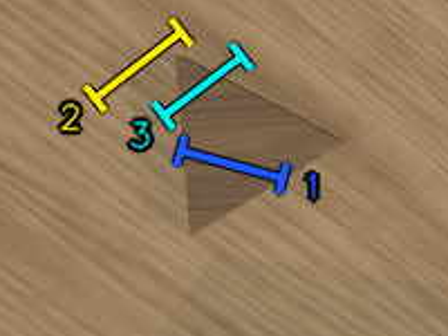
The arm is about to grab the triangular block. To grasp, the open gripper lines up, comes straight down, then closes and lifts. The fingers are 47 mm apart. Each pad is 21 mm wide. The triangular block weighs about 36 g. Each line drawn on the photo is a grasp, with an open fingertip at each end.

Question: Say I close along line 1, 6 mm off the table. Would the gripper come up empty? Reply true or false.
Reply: true
